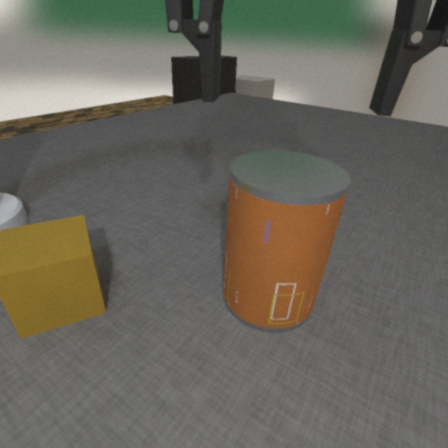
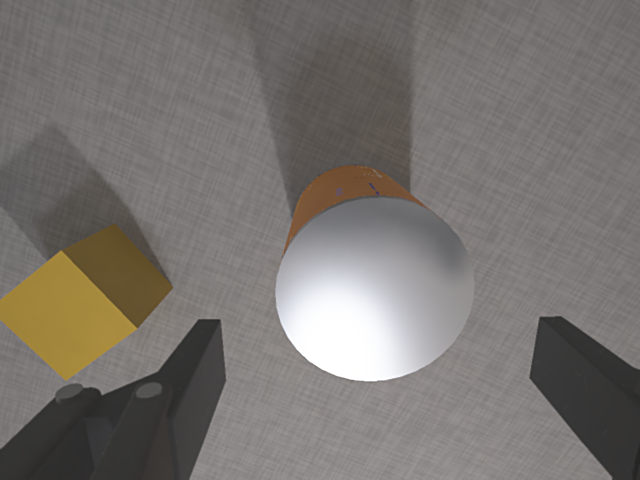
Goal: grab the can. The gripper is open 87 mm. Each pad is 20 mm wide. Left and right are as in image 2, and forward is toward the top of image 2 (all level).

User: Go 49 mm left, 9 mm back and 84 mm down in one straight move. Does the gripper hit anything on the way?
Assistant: Yes.
